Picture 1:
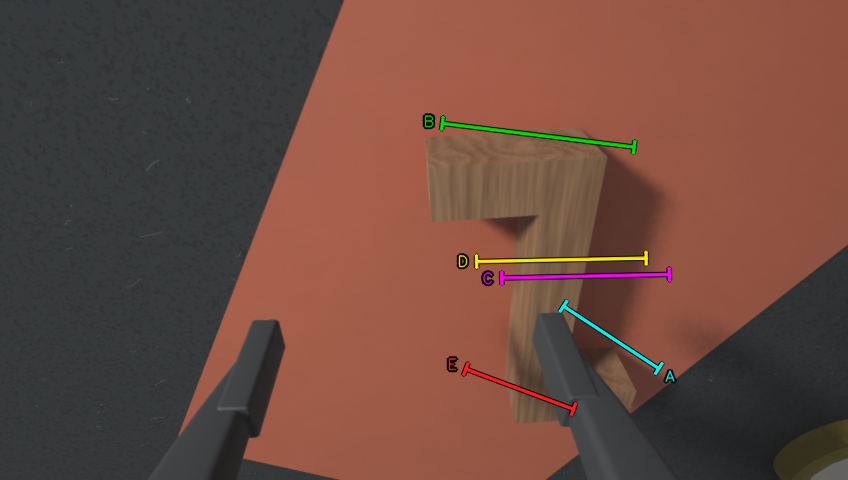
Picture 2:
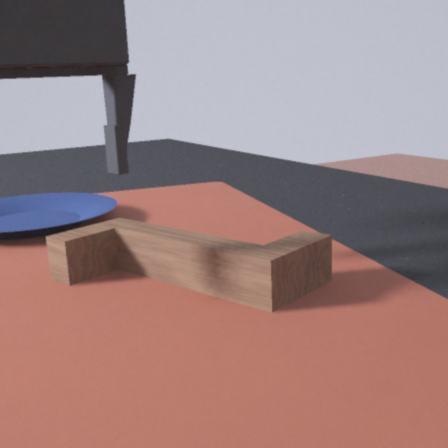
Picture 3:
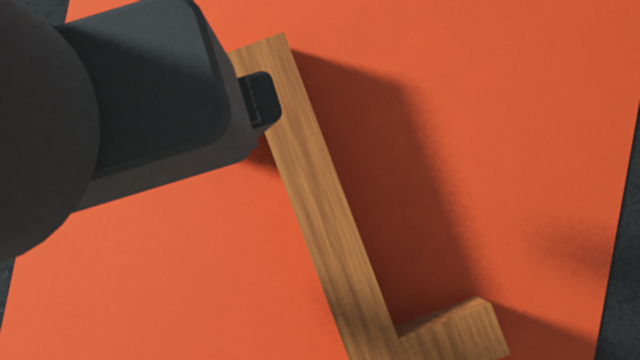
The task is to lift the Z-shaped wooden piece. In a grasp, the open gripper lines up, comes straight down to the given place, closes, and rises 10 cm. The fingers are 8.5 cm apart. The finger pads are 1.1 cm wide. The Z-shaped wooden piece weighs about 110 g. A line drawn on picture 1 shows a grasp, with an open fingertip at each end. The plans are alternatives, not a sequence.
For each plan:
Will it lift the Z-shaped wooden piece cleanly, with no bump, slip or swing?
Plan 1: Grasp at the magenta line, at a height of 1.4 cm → Yes
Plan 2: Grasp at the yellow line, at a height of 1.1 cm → Yes
